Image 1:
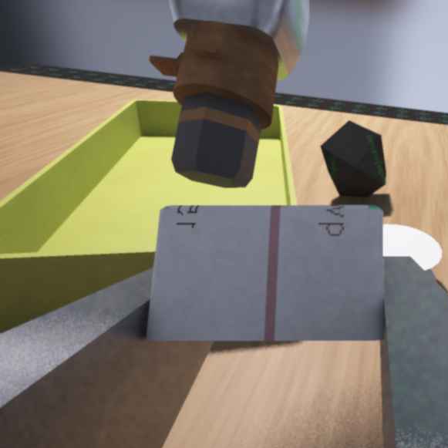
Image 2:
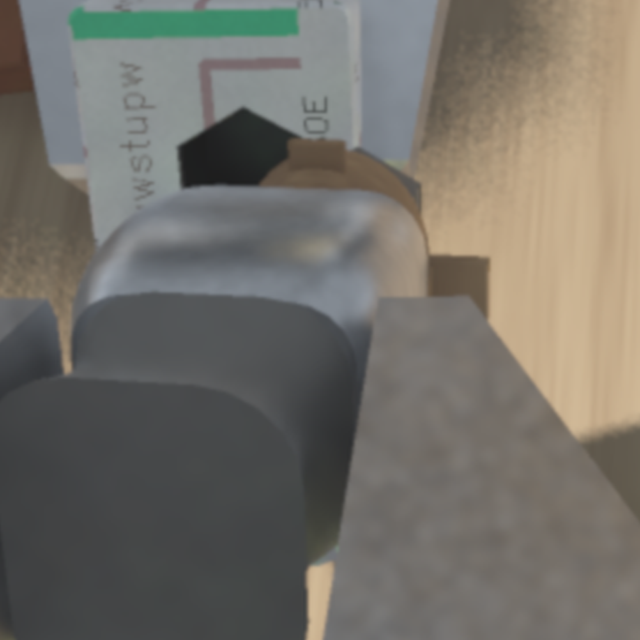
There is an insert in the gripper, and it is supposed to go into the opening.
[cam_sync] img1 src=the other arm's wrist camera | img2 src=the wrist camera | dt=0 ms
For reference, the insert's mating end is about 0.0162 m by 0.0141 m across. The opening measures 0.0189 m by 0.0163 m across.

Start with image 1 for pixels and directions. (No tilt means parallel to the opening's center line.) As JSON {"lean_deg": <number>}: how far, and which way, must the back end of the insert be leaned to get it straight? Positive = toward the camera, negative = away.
{"lean_deg": -6}
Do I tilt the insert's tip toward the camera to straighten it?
Yes.
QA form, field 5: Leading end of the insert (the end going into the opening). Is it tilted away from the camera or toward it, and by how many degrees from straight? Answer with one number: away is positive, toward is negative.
6°
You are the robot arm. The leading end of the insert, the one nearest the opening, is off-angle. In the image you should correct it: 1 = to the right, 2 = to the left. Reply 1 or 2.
1
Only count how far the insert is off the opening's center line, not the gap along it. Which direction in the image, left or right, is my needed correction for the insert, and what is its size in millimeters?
Right, 14.2 mm
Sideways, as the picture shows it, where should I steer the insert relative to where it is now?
Further right
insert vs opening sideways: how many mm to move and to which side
14.2 mm, right
